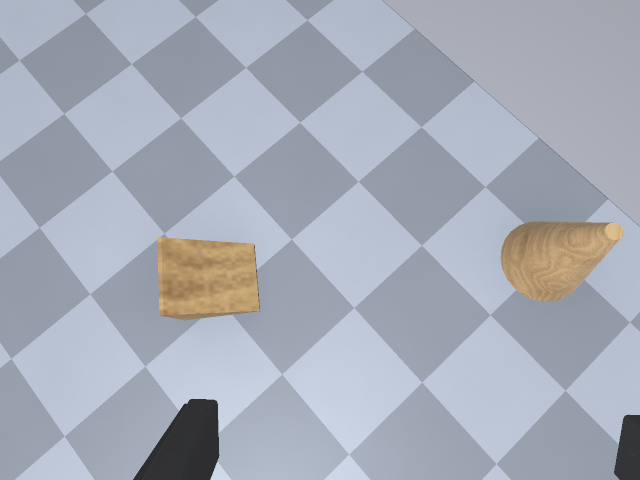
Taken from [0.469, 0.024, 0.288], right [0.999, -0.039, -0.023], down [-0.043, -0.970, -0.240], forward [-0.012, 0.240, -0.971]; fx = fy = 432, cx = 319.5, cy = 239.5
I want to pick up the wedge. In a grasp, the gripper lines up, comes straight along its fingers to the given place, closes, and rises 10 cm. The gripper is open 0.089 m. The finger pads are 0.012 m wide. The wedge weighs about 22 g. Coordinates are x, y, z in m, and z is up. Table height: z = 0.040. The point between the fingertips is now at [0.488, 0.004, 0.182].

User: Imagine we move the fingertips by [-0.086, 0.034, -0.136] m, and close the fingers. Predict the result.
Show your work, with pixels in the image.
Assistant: Open fingertips: [126, 323] and [287, 328]
Their height above the table: 0.007 m
Way in: clear.
The fingers overlap it by 0.006 m from their tips.
They meet a corner or a slope.
That's too steep for friction to hold.
Answer: It slips out as the fingers close.
